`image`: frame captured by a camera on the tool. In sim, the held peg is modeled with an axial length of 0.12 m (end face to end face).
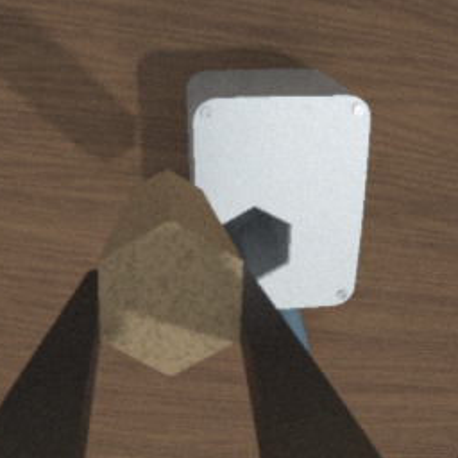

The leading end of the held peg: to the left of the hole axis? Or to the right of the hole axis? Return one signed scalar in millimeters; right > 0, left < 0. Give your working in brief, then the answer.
Leading end at (166,209), hole at (253,246)
Gap along the axis ≈ 10.4 mm
Pushed straight in, it lands at (166,199)
Its miss has a component of 77.6 px left
Scale that way ≈ 2.37 px/mm
Offset = 77.6 / 2.37 = 32.7 mm
Final answer: -32.7
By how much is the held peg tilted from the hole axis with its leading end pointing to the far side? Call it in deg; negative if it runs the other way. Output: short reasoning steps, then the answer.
If it were straight, the held peg would be seen about 23° from end-on
It's seen about 9° from end-on
Its back end leans 23 - 9 = 14° to the near side, so its leading end points to the far side
Final answer: 14
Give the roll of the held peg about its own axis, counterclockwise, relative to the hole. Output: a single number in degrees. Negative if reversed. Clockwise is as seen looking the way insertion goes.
-3
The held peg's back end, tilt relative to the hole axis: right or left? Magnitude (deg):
3° right
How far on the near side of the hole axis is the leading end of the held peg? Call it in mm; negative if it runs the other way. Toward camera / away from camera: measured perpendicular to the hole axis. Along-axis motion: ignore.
28.7
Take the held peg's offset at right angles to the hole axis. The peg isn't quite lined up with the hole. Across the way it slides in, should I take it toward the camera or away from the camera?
away
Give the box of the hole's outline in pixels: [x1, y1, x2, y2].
[217, 209, 289, 280]
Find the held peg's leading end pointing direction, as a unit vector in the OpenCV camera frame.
[0.00, -0.16, 0.99]
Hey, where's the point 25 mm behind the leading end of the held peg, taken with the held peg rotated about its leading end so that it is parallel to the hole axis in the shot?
(167,237)
